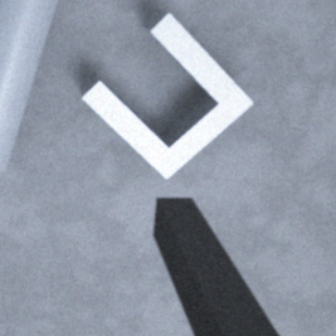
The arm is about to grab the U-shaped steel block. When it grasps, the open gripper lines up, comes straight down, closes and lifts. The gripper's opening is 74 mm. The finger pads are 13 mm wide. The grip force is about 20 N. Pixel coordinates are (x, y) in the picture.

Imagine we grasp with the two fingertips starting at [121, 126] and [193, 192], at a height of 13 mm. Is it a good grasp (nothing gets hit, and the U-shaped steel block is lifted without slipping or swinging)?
No.
